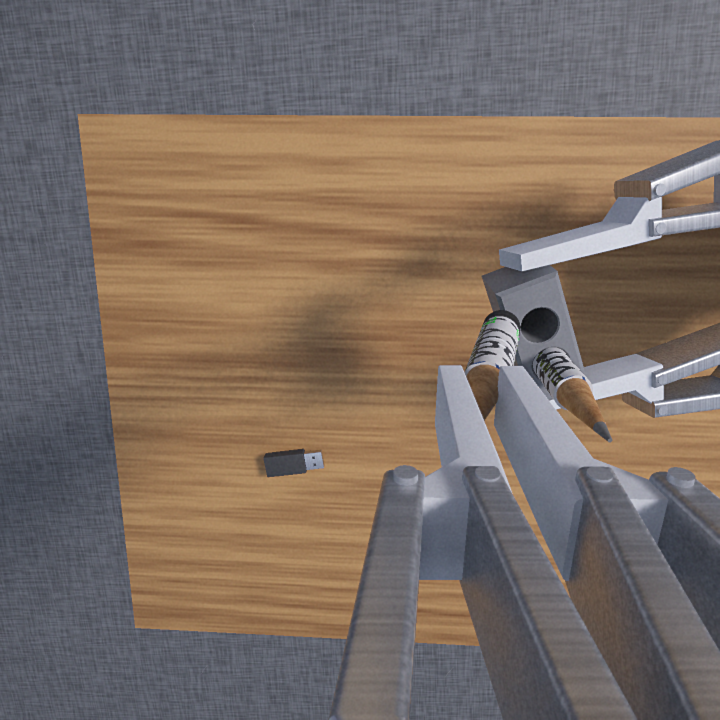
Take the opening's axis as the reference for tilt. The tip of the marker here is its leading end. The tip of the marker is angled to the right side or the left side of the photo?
It is angled to the right side.

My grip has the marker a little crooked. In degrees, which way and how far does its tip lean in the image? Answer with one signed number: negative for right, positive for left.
-17°

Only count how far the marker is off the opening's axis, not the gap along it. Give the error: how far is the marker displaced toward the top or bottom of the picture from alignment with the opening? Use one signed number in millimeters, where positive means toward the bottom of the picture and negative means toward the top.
-1.3 mm

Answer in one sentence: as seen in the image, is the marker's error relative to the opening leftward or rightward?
Its error is leftward.

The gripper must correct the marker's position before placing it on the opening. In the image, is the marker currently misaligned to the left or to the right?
To the left
